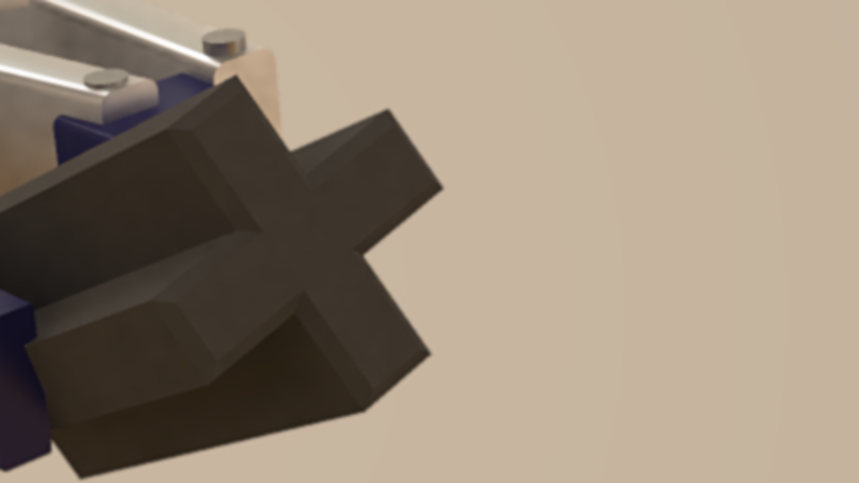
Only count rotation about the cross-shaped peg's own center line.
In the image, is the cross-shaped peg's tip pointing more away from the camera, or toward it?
Toward
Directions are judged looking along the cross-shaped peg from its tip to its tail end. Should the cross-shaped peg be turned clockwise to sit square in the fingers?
Yes
